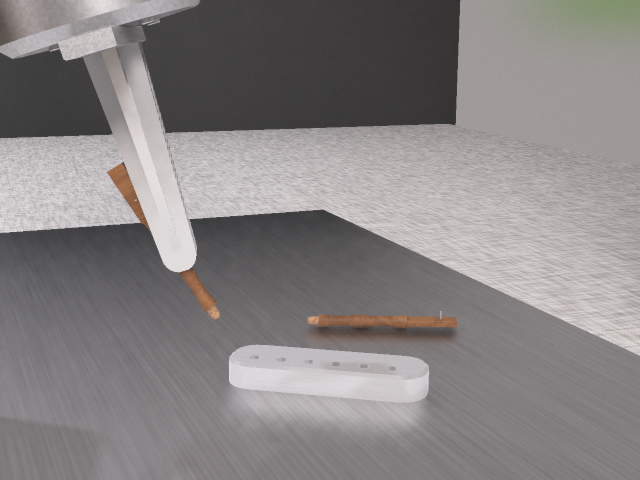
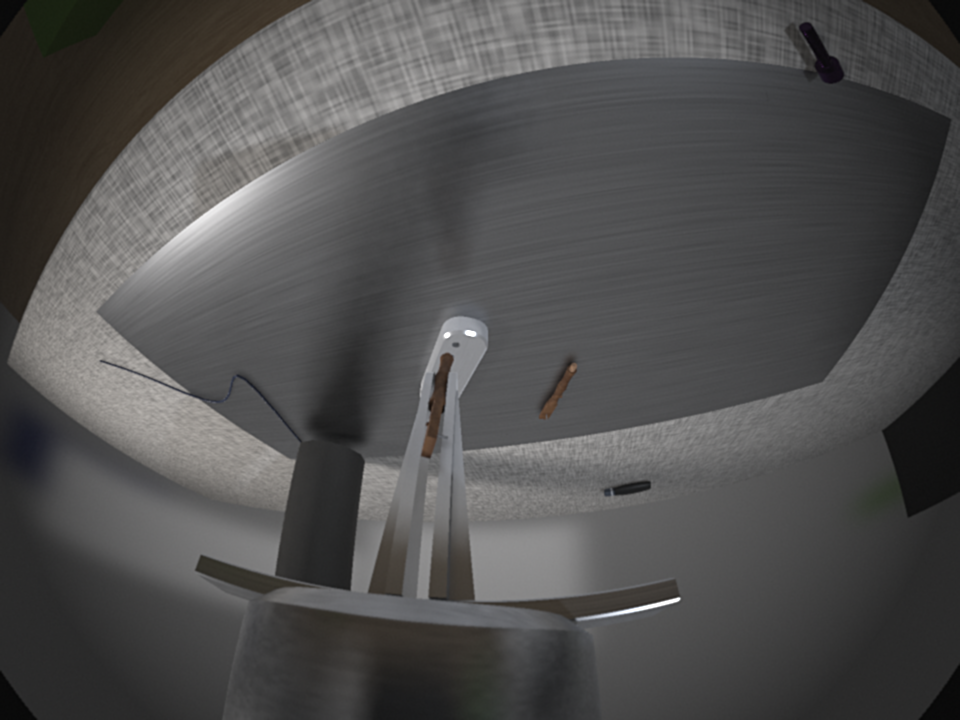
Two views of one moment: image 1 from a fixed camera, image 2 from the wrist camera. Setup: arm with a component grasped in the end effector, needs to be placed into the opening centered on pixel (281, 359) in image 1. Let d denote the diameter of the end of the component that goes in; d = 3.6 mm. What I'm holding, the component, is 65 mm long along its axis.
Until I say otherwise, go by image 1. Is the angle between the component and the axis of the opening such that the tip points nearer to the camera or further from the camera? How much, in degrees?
Further, 1°

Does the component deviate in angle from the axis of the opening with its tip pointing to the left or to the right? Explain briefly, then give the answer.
Tip at [217, 317]
50 mm back along its center line: [140, 203]
If it were straight, that would be at [214, 181]
The difference has a component of 75.0 px to the left
At about 2.86 px/mm, that's 75.0 / 2.86 = 26.2 mm
Its back end leans asin(26.2 / 50) = 32° that way, so its tip points to the right
Answer: Right
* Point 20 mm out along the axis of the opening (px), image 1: [281, 307]
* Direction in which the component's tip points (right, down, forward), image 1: [0.52, 0.82, 0.23]
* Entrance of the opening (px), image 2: [450, 356]
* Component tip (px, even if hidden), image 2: [447, 355]
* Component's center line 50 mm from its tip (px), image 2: [434, 417]
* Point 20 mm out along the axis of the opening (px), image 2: [448, 391]
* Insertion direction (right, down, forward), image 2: [0.01, -0.80, 0.60]
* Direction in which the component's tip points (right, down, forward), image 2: [0.00, -0.36, 0.93]
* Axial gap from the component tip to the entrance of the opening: 16.6 mm
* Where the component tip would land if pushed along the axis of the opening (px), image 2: [449, 326]
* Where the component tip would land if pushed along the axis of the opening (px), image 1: [217, 360]

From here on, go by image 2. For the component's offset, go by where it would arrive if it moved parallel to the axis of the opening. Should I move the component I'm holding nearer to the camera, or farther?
I should move it farther.
